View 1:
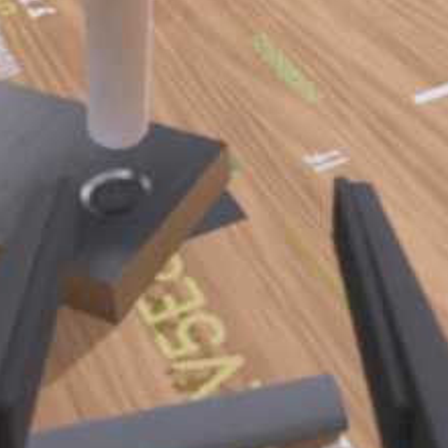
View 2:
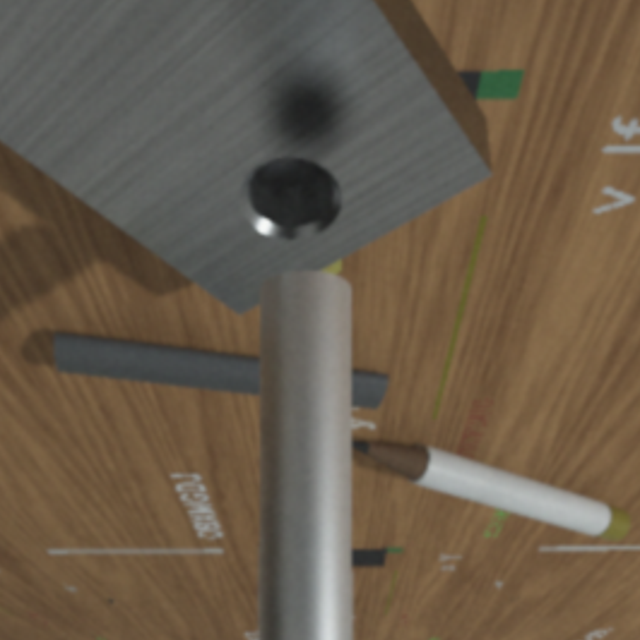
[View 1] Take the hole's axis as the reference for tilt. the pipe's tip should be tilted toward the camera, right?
yes

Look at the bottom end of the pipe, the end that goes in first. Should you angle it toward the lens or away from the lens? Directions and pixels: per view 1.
toward

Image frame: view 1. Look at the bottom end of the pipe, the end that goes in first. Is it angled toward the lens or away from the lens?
away

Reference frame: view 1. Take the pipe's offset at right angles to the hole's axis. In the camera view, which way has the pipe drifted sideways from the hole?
To the right

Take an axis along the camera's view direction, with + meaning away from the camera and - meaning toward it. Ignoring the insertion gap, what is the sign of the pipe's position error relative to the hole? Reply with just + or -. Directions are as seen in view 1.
+

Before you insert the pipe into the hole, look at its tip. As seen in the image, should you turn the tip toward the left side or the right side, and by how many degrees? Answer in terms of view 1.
The right side, 4 degrees

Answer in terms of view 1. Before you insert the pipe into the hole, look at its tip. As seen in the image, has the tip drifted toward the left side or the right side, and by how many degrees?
The left side, 4 degrees
